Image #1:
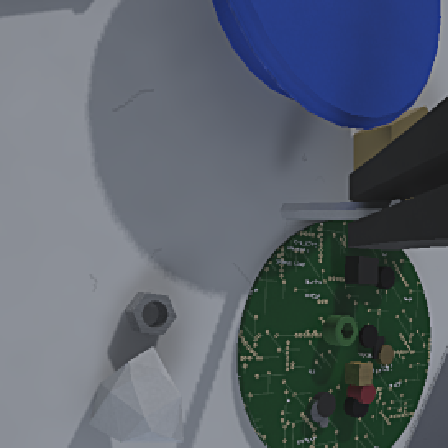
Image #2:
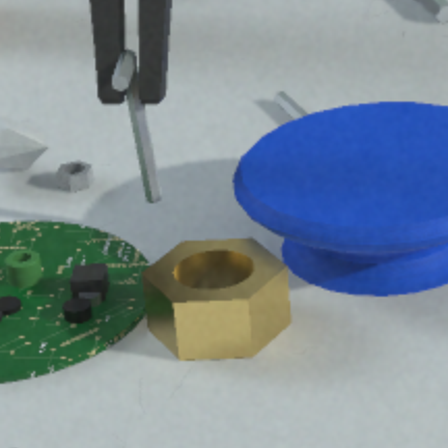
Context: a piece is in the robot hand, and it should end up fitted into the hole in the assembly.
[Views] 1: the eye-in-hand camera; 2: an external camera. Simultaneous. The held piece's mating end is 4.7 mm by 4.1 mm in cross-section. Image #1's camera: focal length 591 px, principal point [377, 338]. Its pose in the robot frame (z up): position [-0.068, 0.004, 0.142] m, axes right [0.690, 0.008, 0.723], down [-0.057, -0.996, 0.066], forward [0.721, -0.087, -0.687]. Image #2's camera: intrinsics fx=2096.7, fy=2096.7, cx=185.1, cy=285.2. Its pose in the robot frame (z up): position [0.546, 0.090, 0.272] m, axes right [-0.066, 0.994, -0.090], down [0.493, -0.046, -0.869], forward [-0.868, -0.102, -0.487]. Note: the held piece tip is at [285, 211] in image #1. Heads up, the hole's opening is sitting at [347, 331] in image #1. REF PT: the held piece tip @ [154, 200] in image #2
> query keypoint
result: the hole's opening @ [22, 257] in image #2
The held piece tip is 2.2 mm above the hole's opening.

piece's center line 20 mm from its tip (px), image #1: [335, 211]
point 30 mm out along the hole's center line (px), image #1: [422, 337]
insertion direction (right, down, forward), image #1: [-0.72, -0.07, 0.69]
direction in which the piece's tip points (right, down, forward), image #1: [-0.72, -0.14, 0.68]
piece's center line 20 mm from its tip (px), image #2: [142, 135]
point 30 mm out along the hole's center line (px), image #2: [7, 157]
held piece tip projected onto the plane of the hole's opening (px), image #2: [155, 207]
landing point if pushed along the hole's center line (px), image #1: [280, 212]
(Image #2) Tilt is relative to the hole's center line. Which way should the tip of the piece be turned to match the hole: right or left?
Left
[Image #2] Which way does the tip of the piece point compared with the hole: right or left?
Right
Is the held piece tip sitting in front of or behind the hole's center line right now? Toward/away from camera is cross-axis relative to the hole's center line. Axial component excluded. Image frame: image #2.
behind
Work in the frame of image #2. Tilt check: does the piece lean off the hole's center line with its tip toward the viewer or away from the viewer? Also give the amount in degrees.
0.5 deg toward
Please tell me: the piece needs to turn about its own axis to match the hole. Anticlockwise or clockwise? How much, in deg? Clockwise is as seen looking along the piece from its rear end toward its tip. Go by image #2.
Unclear from this view: probably between 15.0 deg clockwise and 20.0 deg anticlockwise. A closer look or another angle would help.
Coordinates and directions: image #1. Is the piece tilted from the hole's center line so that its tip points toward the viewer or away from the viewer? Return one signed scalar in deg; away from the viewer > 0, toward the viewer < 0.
0.0
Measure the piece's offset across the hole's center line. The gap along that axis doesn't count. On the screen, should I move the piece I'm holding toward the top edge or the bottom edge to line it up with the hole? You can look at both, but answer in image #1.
bottom
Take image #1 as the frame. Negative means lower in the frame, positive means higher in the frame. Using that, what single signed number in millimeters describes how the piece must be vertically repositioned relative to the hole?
-34.6 mm
